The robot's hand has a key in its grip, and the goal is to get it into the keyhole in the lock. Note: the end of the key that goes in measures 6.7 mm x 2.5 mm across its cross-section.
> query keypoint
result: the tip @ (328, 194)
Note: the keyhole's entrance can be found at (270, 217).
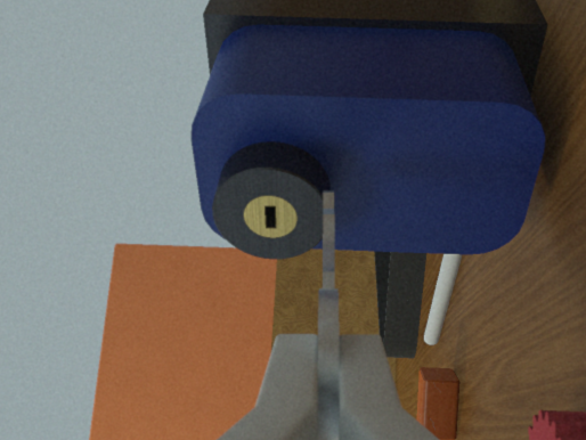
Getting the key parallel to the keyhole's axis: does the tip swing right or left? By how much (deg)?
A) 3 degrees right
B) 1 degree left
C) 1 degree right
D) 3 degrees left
A
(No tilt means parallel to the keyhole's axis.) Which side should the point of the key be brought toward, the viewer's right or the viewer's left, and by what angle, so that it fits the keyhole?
The viewer's right, 3°
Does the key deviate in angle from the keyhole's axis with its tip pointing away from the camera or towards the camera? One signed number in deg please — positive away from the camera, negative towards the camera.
-5
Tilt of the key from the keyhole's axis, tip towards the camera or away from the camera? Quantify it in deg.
5 degrees towards
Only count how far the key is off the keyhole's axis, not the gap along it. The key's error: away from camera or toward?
Toward the camera.
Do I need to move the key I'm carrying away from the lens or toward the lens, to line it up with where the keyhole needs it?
I need to move it away from the lens.
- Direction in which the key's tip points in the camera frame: [0.00, -0.74, 0.68]
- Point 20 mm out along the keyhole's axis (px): (260, 274)
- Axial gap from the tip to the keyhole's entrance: 0.3 mm
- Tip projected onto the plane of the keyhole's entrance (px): (328, 193)
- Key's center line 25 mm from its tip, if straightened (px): (323, 268)
